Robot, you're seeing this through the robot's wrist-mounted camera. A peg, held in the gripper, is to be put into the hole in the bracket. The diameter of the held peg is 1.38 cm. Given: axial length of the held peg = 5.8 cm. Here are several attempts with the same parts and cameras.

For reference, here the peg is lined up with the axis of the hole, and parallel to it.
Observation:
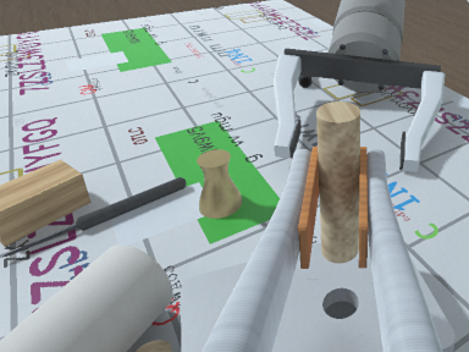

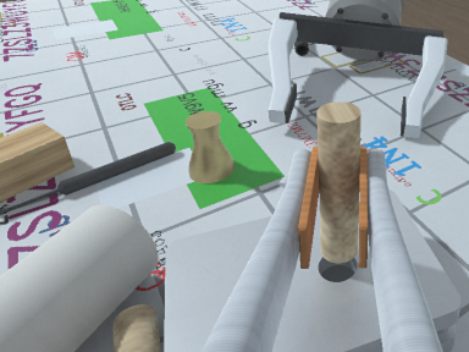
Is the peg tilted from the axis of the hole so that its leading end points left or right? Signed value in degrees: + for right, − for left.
-0.5
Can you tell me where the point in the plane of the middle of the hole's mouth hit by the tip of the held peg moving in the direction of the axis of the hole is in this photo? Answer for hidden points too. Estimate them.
(339, 258)

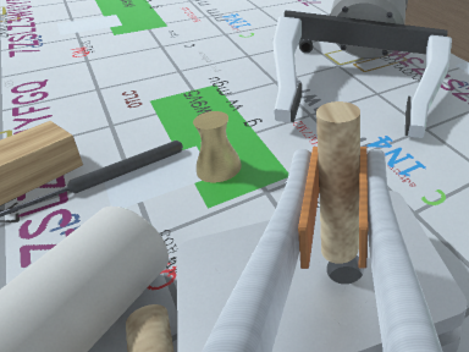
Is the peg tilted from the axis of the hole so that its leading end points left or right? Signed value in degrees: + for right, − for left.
0.2
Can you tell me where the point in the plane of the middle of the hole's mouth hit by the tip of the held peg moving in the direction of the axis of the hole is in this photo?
(340, 264)

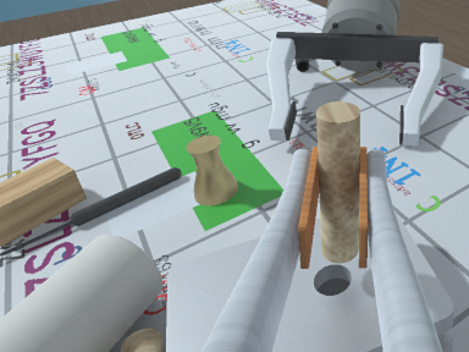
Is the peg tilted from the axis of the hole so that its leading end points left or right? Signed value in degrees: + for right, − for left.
-5.1
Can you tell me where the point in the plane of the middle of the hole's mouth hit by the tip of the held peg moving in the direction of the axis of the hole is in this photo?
(343, 273)

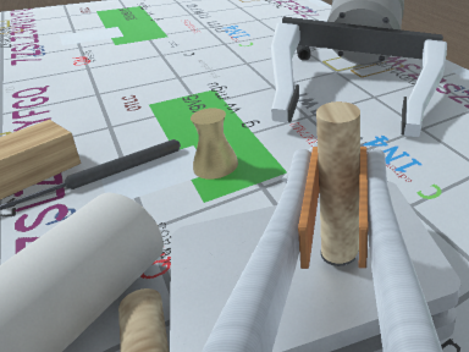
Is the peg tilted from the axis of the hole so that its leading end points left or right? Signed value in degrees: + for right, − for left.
0.0
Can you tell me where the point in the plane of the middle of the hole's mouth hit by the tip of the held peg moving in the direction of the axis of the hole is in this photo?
(340, 255)

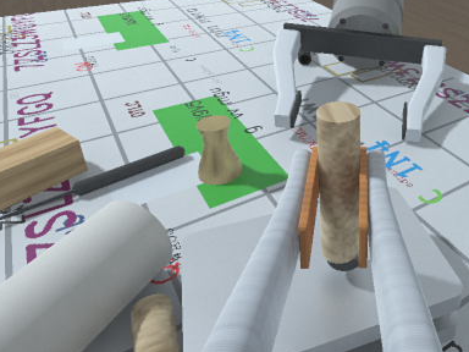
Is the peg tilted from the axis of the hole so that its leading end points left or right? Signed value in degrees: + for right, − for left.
0.0
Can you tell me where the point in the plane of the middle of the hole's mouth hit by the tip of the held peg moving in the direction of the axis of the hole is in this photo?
(340, 266)

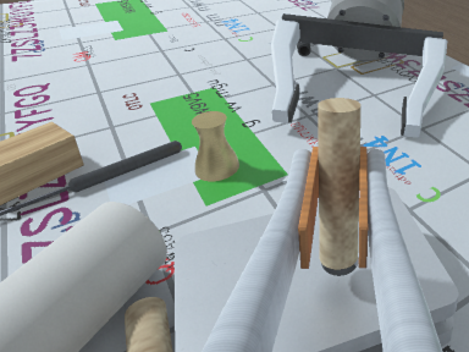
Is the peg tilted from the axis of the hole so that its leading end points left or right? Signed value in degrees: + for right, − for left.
-1.0
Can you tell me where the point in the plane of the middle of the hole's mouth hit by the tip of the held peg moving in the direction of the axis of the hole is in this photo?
(339, 276)
